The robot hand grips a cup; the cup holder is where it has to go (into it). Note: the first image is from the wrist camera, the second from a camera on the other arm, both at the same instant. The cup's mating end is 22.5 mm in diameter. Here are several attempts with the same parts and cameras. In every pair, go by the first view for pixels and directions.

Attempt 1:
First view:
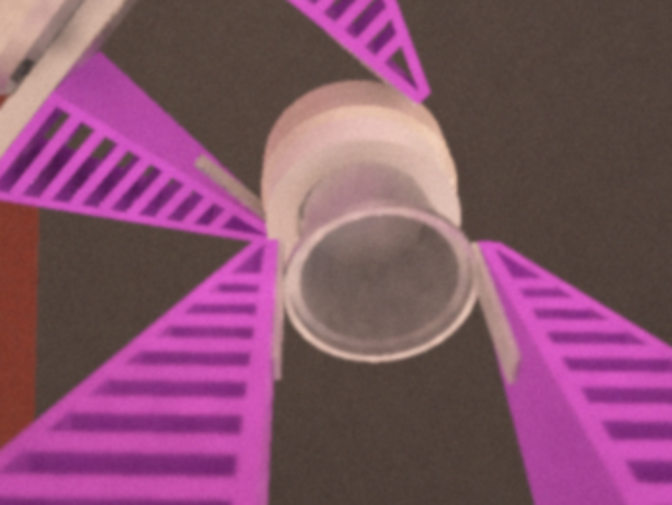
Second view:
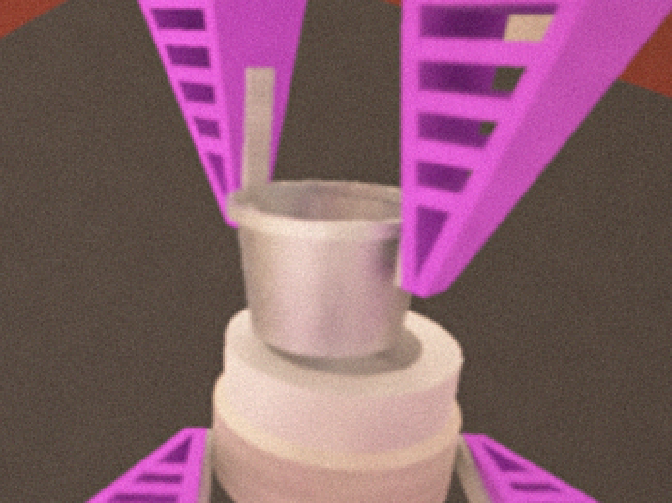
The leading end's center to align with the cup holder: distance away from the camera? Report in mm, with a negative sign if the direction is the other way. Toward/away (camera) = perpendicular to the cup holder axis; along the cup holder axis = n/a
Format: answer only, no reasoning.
3.7

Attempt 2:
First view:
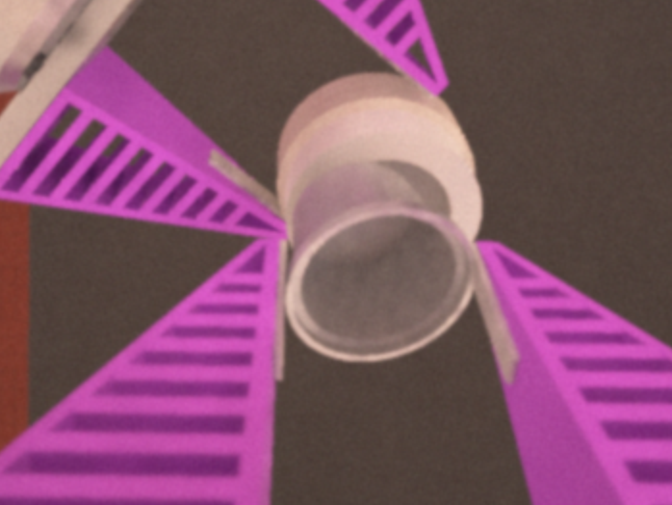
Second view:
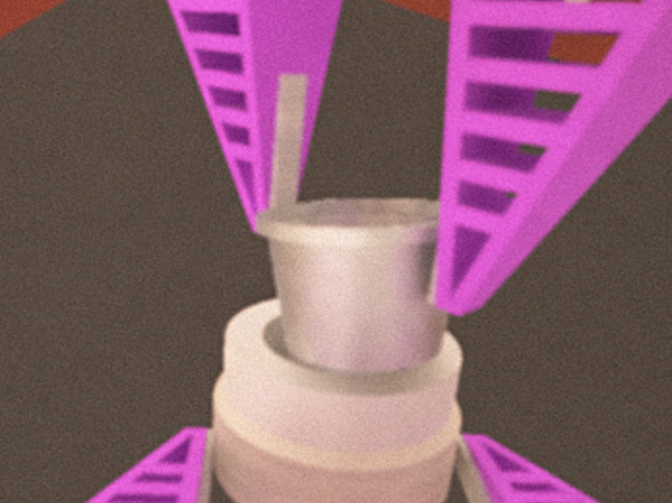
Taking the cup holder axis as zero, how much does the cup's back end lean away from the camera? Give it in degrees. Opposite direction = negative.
2
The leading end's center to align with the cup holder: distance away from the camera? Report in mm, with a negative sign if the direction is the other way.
3.1

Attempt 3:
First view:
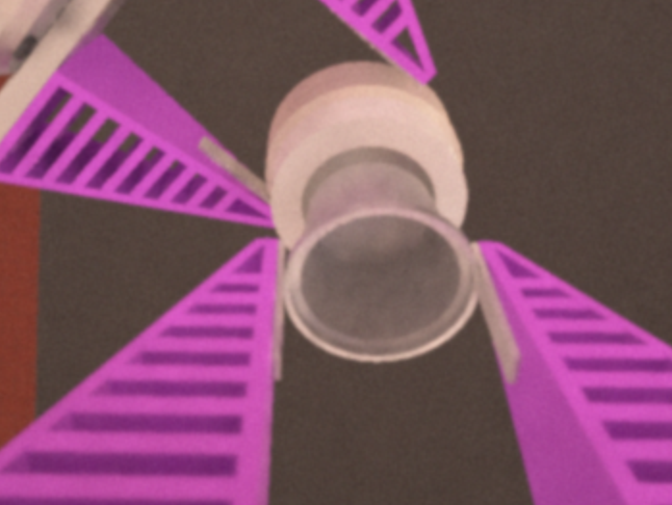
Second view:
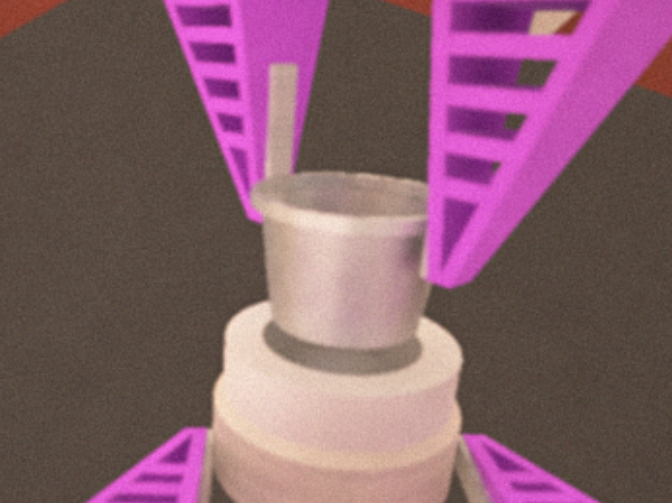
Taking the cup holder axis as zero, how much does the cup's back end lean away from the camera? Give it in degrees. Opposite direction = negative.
0
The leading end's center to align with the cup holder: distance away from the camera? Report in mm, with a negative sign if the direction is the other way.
0.0

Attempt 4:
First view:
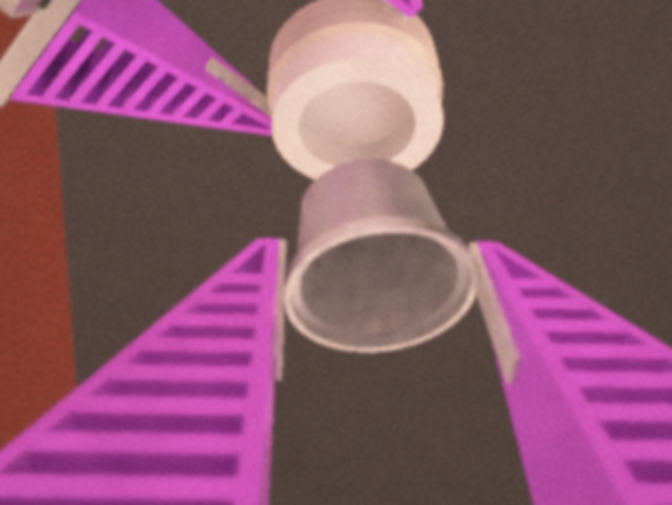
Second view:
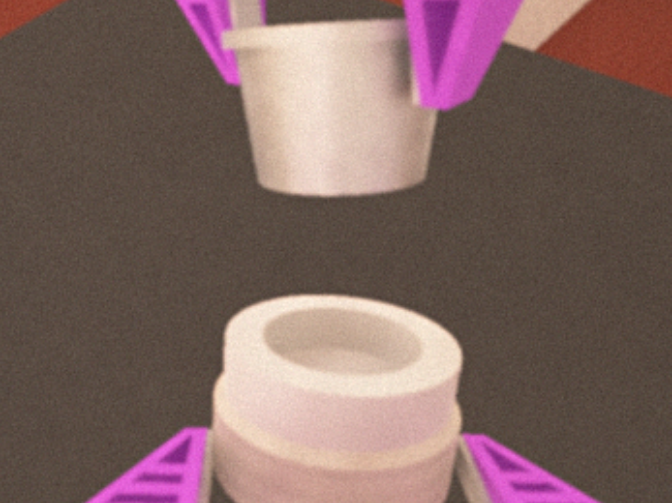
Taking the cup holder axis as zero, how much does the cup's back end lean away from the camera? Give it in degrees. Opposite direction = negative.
-3
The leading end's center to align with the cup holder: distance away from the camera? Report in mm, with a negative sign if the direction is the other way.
4.0
